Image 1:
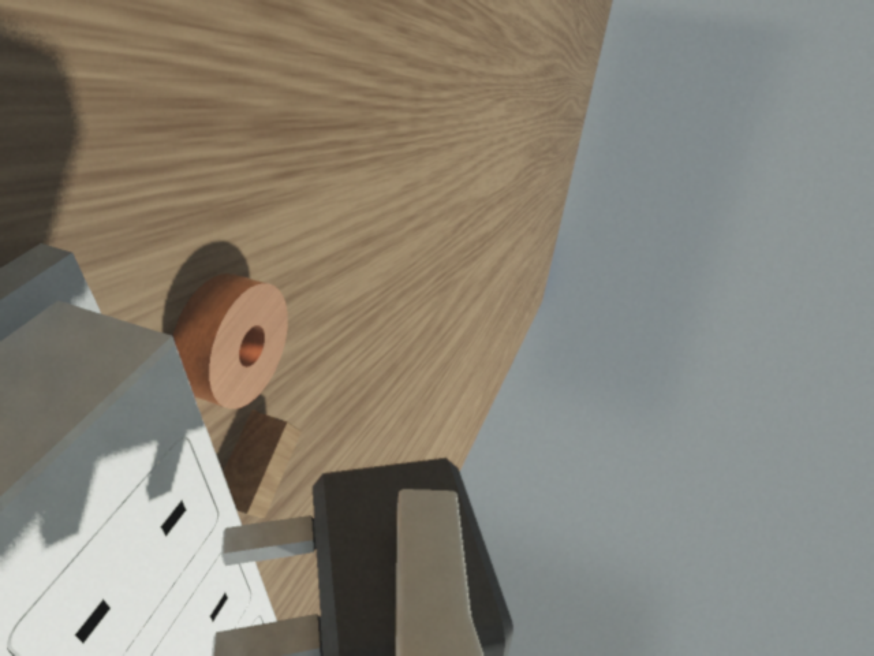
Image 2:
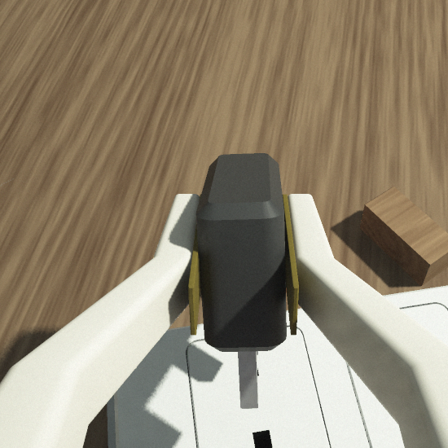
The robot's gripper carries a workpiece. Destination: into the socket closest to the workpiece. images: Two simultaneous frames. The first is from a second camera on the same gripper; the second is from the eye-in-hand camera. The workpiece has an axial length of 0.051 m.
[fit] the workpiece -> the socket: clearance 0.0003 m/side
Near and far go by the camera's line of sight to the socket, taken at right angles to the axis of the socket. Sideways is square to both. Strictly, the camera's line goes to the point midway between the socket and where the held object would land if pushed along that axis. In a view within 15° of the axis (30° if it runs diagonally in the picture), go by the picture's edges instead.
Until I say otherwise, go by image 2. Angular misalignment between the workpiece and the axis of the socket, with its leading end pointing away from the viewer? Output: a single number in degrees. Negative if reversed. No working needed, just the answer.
-33
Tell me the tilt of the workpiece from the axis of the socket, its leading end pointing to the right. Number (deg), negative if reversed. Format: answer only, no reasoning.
1
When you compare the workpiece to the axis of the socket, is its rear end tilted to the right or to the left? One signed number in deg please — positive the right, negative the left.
-1
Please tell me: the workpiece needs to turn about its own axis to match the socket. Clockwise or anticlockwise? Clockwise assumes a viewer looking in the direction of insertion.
anticlockwise
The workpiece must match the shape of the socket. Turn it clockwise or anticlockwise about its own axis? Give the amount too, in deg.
anticlockwise, 10°
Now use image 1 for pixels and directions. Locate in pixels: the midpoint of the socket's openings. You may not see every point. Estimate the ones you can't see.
[136, 566]
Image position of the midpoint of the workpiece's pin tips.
[218, 597]
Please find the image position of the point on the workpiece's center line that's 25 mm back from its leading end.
[351, 575]
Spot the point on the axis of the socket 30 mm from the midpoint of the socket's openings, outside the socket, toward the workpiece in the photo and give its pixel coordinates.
[268, 624]
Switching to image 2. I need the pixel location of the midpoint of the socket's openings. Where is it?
[255, 403]
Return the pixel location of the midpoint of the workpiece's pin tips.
[250, 374]
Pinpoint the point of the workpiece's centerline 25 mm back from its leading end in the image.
[246, 282]
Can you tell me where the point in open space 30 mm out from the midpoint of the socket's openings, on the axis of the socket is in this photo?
[255, 356]
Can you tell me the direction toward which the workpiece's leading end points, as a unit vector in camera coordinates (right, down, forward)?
[0.04, 0.94, 0.33]
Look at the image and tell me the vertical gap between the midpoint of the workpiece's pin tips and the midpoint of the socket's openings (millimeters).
19 mm
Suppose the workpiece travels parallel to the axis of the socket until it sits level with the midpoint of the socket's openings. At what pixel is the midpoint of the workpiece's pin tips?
[251, 402]
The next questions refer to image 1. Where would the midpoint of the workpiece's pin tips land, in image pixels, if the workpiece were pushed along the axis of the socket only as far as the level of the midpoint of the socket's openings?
[136, 560]
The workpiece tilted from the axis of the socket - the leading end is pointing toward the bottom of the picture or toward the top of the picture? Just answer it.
down
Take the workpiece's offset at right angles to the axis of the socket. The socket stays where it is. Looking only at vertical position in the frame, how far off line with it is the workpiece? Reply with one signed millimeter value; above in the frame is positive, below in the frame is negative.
+1 mm
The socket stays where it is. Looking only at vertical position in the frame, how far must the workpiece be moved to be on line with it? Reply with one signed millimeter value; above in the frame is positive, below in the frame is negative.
-1 mm
